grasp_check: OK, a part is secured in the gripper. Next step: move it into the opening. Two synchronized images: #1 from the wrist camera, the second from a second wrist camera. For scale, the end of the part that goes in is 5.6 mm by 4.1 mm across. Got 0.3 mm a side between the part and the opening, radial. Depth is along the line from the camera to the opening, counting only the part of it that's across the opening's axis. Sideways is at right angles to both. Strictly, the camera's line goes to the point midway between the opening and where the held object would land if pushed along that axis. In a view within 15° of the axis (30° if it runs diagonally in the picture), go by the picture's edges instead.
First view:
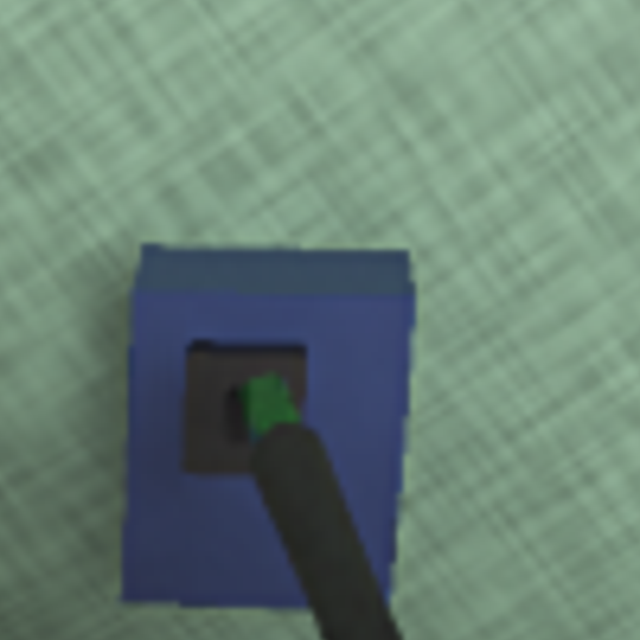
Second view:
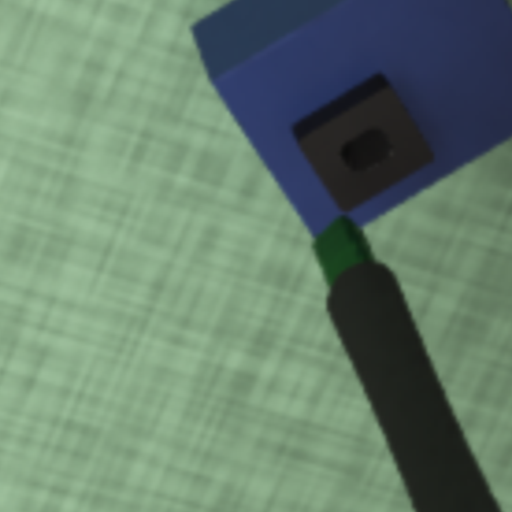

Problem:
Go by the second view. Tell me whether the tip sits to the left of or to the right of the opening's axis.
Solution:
left

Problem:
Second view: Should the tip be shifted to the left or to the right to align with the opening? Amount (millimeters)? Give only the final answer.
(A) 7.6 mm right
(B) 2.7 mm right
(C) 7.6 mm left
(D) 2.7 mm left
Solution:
A

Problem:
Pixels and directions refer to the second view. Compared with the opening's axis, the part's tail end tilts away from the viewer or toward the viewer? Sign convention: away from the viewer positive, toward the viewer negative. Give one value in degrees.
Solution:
-11

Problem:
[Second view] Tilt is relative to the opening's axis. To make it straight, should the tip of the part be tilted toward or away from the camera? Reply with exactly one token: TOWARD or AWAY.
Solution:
TOWARD

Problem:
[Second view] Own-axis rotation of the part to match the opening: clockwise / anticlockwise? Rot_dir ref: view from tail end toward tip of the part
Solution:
clockwise

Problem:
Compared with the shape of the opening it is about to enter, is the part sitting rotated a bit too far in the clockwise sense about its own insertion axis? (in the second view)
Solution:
No
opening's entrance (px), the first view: [243, 416]
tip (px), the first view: [264, 402]
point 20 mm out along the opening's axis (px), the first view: [236, 505]
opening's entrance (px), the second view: [366, 150]
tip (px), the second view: [337, 239]
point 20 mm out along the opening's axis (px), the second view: [422, 256]
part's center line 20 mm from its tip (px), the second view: [379, 334]
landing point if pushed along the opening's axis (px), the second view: [306, 170]
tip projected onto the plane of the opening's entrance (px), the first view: [266, 348]
